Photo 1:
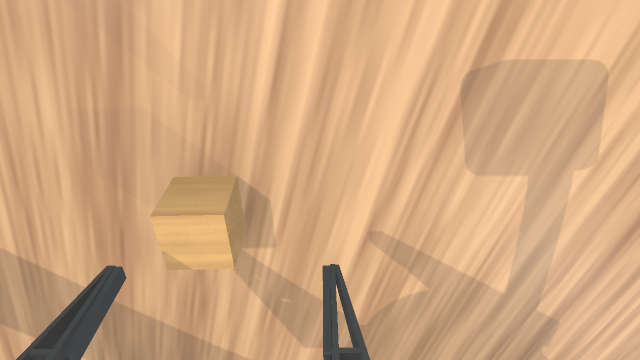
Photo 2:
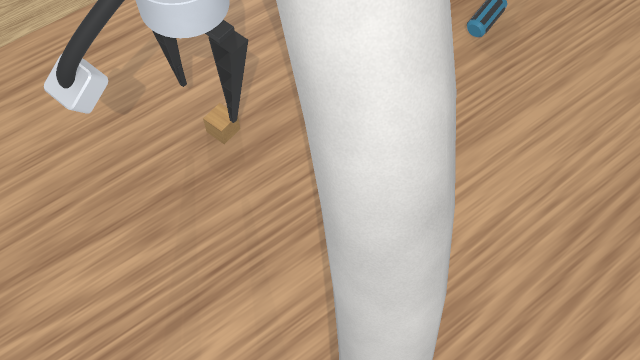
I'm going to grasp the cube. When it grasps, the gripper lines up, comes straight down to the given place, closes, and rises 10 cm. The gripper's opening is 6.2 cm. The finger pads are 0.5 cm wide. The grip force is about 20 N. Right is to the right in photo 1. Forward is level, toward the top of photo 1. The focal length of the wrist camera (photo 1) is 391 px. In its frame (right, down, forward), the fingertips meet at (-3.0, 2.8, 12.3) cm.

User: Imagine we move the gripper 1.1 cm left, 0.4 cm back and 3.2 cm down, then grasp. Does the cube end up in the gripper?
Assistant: Yes
